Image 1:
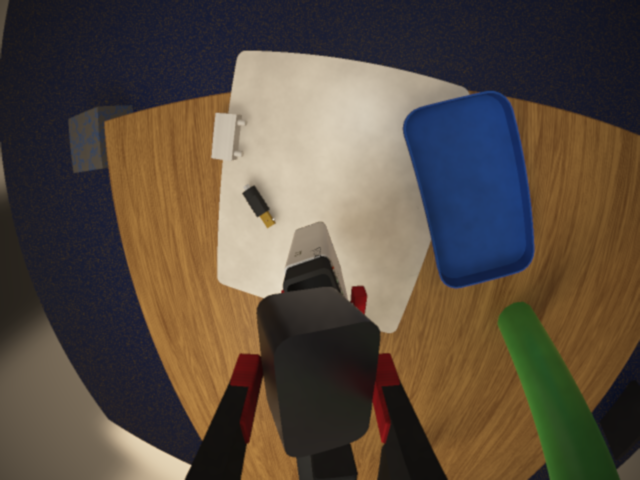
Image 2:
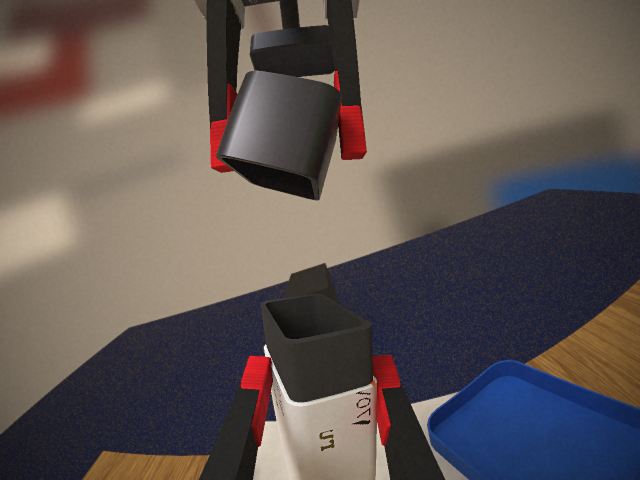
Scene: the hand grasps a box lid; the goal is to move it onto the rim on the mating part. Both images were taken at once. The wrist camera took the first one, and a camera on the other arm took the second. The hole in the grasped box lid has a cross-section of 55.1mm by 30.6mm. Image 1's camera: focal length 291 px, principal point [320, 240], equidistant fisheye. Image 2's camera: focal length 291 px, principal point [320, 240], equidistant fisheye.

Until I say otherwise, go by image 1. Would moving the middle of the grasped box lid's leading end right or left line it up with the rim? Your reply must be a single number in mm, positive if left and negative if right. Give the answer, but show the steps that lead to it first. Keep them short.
Leading end at [301, 353], rim at [320, 313]
Gap along the axis ≈ 50.6 mm
Pushed straight on, it lands at [305, 299]
Its miss has a component of 14.9 px left
Scale that way ≈ 1.71 px/mm
Offset = 14.9 / 1.71 = 8.7 mm
Final answer: -8.7
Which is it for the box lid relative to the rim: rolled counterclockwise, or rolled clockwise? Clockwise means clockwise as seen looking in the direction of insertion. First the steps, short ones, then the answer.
Across its leading end, its midline runs from [261, 360] to [339, 345]
Matched to the rim, that would run from [265, 371] to [337, 334]
So it's rolled about 20° clockwise
Final answer: clockwise
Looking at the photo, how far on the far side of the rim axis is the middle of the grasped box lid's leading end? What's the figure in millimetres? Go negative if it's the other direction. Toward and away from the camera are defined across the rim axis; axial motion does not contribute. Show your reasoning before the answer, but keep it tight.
Image 1: leading end at [301, 353], rim at [320, 313]
Image 2: leading end at [276, 182], rim at [306, 312]
Let g be the gap along the axis, d the offset away from image 1's camera, and s the offset to the right in image 1
s ≈ -8.7 mm
In image 1 it looks 17.3 mm out along the axis: 0.5 g + 0.86 d + 0.04 s = 17.3
In image 2 it looks 51.2 mm out along the axis: 0.95 g - 0.3 d - 0.03 s = 51.2
Solving: g = 50.8 mm, d = -9.0 mm
Final answer: -9.0
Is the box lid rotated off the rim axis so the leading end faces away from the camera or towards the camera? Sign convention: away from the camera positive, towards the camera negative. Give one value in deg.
3
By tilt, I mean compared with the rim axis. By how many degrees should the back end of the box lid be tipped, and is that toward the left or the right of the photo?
20°, toward the left.
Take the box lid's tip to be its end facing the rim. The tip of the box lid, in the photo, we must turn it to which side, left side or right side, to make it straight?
right
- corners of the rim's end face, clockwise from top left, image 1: [279, 282], [328, 266], [356, 340], [312, 353]
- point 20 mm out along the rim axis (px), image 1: [320, 332]
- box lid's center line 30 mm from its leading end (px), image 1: [328, 398]
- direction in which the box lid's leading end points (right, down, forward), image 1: [-0.35, -0.21, 0.91]
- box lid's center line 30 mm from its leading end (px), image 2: [296, 114]
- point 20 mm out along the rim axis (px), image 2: [302, 260]
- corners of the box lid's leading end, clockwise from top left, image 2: [208, 152], [317, 177], [319, 202], [252, 185]
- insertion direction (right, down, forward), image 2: [0.08, 1.00, 0.06]
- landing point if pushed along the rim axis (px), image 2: [287, 307]
